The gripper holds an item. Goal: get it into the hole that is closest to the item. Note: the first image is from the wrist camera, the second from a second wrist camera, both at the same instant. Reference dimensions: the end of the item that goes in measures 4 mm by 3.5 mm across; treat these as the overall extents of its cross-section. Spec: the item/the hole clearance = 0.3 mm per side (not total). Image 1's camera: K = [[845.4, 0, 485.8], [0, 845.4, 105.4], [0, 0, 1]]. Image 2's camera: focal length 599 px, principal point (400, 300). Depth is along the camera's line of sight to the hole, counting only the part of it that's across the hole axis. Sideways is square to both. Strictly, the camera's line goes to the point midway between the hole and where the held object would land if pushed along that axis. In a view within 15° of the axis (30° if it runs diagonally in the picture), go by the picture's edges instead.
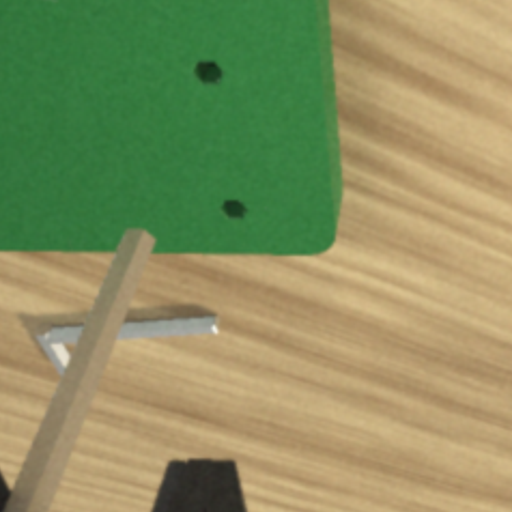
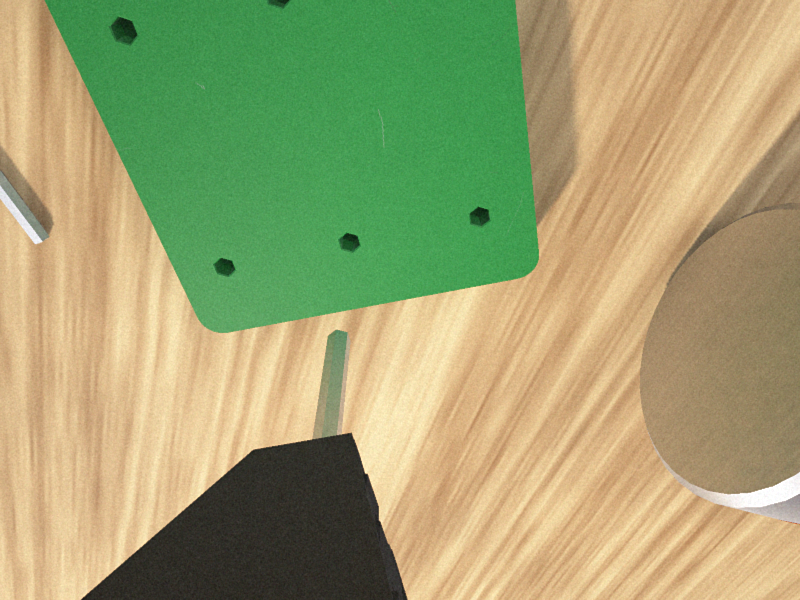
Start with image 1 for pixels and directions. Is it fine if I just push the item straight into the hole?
Yes. It's lined up and straight, so slide it straight in.
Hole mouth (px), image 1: (207, 73)
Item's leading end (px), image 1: (139, 238)
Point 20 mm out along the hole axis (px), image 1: (171, 158)
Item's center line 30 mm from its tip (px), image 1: (39, 478)
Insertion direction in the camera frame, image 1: [-0.02, -0.60, 0.80]
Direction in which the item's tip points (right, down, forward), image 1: [-0.02, -0.61, 0.79]
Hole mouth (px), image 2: (349, 242)
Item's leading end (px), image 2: (339, 337)
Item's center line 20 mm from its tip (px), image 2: (328, 421)
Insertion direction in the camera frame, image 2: [-0.02, -0.54, 0.84]
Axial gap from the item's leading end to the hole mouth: 34.7 mm
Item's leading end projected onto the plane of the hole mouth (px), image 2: (349, 243)
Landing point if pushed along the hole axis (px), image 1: (208, 73)
